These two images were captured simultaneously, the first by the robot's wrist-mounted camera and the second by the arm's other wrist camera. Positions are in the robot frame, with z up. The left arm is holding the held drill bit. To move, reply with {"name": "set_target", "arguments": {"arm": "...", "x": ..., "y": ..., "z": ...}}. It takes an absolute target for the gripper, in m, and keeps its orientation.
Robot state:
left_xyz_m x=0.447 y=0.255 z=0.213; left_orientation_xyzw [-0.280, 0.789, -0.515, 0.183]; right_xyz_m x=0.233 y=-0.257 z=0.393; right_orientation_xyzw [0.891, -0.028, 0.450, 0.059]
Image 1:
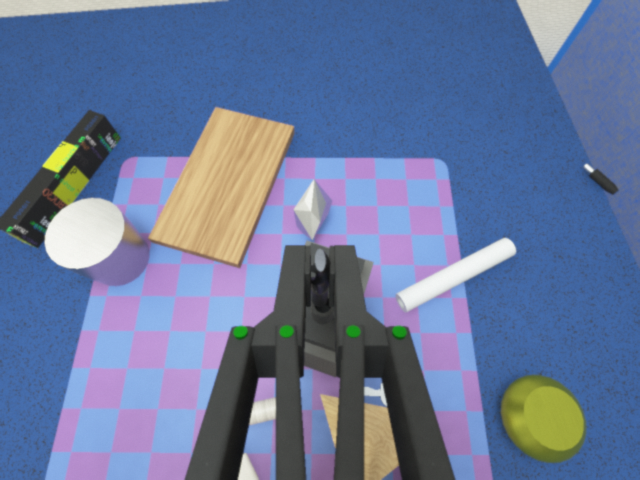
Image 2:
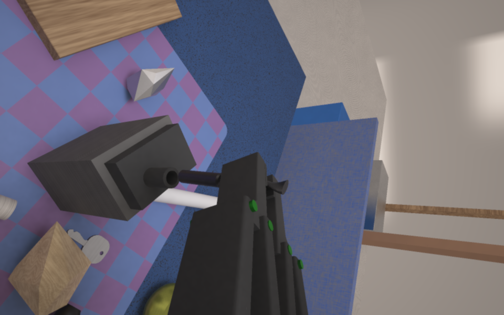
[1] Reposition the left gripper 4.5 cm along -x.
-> {"name": "set_target", "arguments": {"arm": "left", "x": 0.402, "y": 0.255, "z": 0.213}}
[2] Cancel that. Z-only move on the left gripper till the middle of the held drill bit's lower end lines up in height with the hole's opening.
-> {"name": "set_target", "arguments": {"arm": "left", "x": 0.447, "y": 0.255, "z": 0.201}}
